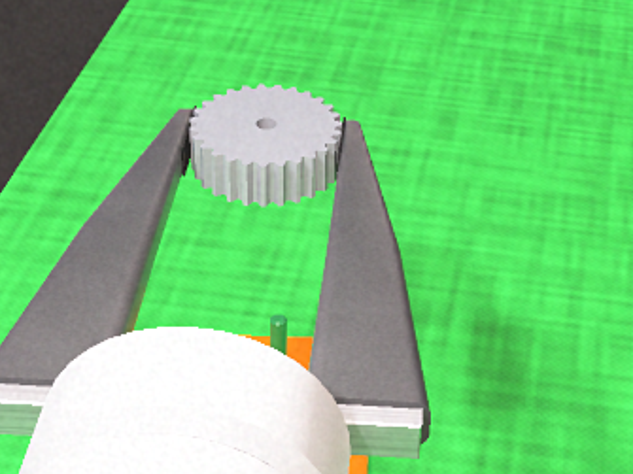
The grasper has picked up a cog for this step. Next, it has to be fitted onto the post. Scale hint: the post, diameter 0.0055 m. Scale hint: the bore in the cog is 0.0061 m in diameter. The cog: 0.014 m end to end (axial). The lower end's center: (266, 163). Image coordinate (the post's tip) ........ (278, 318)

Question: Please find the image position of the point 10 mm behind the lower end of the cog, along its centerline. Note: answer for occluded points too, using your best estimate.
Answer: (266, 135)
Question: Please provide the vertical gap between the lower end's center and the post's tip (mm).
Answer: 60.3 mm
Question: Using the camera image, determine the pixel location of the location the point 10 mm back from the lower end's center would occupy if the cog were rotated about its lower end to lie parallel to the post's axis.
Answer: (266, 135)
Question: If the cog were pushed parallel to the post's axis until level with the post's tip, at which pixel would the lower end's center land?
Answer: (267, 317)
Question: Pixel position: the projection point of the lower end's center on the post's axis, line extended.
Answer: (277, 163)
